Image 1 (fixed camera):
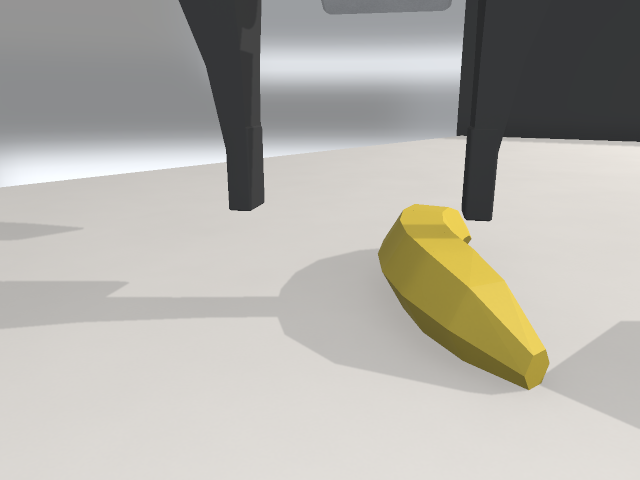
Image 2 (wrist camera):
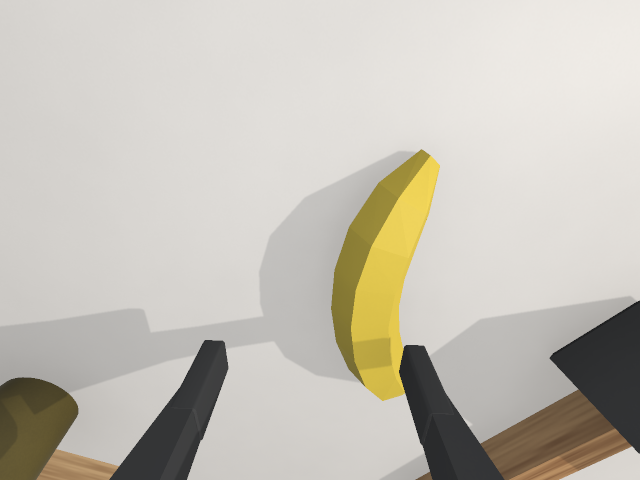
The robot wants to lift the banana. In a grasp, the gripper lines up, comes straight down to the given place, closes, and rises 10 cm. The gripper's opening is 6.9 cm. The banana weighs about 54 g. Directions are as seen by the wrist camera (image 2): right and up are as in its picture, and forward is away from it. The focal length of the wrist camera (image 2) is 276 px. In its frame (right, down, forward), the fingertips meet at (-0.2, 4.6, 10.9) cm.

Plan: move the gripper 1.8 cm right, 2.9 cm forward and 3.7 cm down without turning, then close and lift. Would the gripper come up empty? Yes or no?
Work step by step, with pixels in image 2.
Open fingertips: (283, 403) and (420, 406)
Their height above the table: 1.9 cm
Way in: clear.
The fingers overlap it by 0.2 cm from their tips.
They meet a corner or a slope.
That's too steep for friction to hold.
Answer: Yes

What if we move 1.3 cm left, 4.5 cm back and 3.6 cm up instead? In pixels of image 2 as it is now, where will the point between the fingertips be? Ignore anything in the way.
(255, 283)
